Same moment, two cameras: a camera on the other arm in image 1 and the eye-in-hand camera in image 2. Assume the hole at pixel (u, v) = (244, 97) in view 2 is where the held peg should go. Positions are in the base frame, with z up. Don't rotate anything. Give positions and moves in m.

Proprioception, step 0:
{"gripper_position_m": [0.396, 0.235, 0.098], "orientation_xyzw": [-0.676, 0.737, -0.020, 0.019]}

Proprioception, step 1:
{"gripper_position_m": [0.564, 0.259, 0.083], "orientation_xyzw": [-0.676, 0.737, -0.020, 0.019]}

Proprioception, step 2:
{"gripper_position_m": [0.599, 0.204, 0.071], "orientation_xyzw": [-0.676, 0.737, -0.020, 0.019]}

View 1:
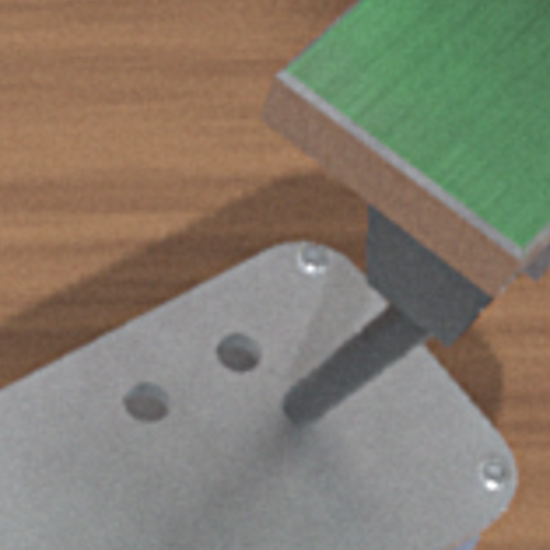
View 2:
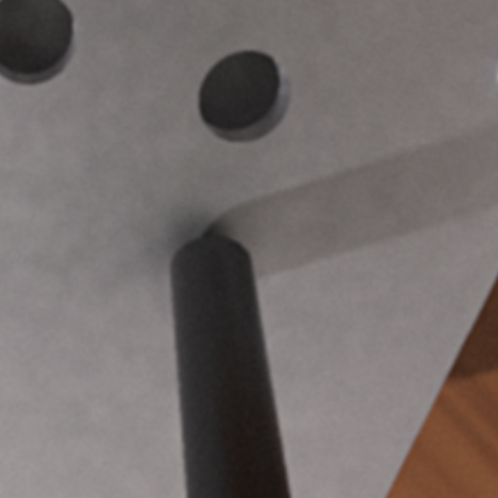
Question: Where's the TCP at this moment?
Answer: [0.599, 0.204, 0.071]
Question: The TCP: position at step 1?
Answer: [0.564, 0.259, 0.083]
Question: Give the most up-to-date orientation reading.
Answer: [-0.676, 0.737, -0.020, 0.019]
